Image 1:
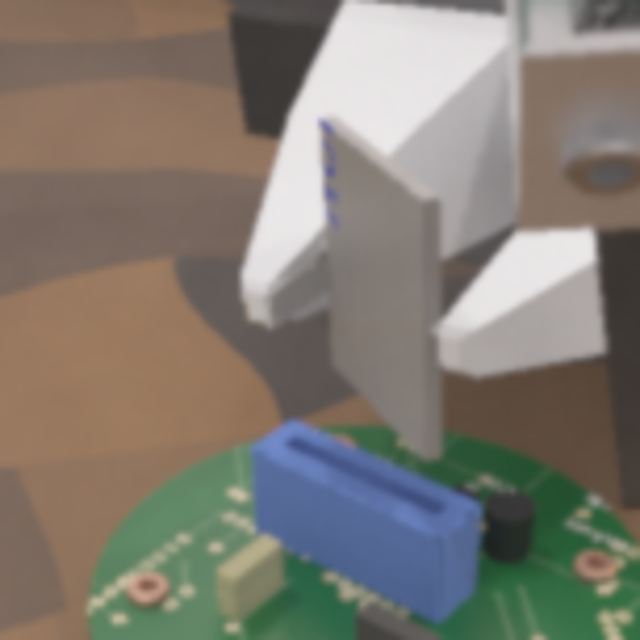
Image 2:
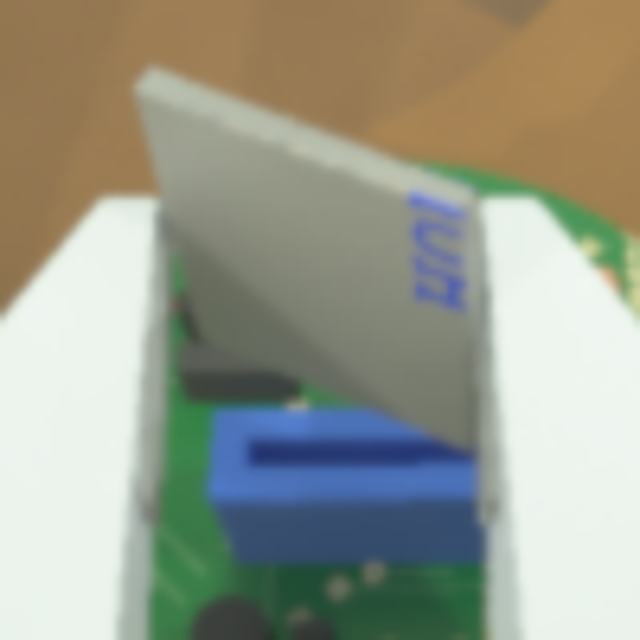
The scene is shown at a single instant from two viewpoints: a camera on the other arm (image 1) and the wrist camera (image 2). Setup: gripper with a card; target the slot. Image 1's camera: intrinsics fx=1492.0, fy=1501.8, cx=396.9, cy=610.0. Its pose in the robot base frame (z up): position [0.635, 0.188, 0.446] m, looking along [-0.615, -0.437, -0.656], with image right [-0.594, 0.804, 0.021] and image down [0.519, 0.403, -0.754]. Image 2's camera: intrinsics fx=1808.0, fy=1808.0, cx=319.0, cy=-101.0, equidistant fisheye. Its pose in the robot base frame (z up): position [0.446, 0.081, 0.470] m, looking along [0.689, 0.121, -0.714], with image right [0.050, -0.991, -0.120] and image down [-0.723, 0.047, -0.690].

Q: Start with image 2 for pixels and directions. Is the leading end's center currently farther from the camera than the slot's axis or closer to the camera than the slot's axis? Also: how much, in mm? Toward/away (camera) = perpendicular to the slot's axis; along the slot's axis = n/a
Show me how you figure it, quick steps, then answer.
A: Image 2: leading end at (337, 384), slot at (393, 451)
Image 1: leading end at (384, 409), slot at (363, 474)
Let g be the gap along the axis, d the offset away from image 2's camera, and s the offset to the right in image 2
s ≈ -3.2 mm
In image 2 it looks 6.0 mm out along the axis: 0.45 g + 0.89 d + 0.02 s = 6.0
In image 1 it looks 7.7 mm out along the axis: 0.81 g - 0.53 d + 0.24 s = 7.7
Solving: g = 11.2 mm, d = 1.1 mm
Final answer: farther, 1.1 mm
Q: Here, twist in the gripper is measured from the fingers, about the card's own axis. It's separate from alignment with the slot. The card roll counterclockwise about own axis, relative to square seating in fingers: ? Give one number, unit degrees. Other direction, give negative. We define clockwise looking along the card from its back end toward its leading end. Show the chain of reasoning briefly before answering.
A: Across its leading end, its midline runs from (205, 328) to (477, 442)
Square in the fingers, that would run from (184, 390) to (492, 377)
So it's rolled about 28° clockwise
Final answer: -28
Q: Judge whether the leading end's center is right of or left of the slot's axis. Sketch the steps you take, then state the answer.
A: Leading end at (337, 384), slot at (393, 451)
Gap along the axis ≈ 11.2 mm
Pushed straight in, it lands at (352, 448)
Its miss has a component of 38.6 px left
Scale that way ≈ 12.1 px/mm
Offset = 38.6 / 12.1 = 3.2 mm
Final answer: left
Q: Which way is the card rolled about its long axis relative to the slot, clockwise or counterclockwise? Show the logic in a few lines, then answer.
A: Across its leading end, its midline runs from (205, 328) to (477, 442)
Matched to the slot, that would run from (185, 383) to (492, 384)
So it's rolled about 25° clockwise
Final answer: clockwise
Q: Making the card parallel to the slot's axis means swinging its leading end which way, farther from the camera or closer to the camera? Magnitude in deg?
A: farther, 1 deg
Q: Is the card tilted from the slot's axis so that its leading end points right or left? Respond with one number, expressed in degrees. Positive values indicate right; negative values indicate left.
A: -2
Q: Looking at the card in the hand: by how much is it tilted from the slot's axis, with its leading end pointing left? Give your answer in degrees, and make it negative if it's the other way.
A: 2
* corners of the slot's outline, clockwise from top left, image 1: (282, 444), (295, 435), (448, 505), (436, 515)
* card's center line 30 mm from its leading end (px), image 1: (376, 172)
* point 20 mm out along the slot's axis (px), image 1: (364, 335)
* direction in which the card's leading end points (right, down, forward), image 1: [0.02, 0.76, 0.65]
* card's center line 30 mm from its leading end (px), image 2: (303, 155)
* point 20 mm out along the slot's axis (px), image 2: (369, 332)
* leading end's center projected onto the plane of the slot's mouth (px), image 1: (383, 485)
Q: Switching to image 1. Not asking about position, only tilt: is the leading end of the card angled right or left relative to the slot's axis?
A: right
